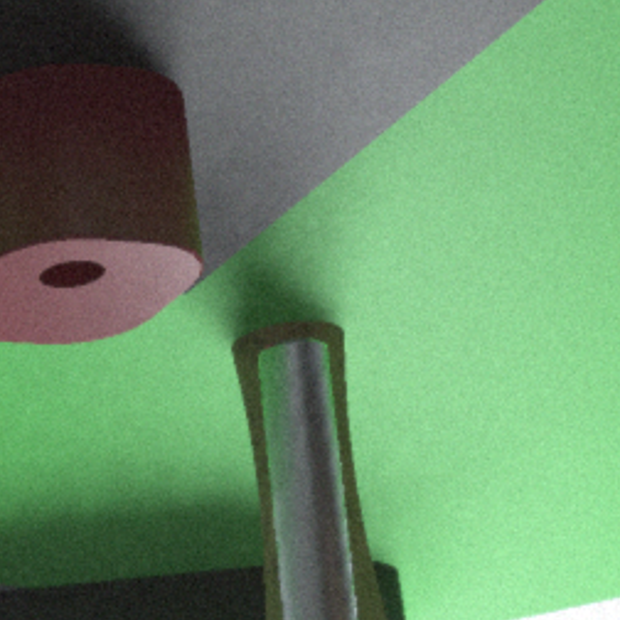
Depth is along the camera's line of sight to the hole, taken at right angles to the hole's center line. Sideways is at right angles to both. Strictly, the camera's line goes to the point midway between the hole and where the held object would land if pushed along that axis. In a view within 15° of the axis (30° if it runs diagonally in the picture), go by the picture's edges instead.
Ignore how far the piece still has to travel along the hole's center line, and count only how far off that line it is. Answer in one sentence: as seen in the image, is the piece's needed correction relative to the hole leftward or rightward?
Its needed correction is leftward.
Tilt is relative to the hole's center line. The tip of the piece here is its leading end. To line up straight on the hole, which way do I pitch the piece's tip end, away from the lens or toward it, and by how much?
Away from the lens, 3.3°
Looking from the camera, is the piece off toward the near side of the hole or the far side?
Near side
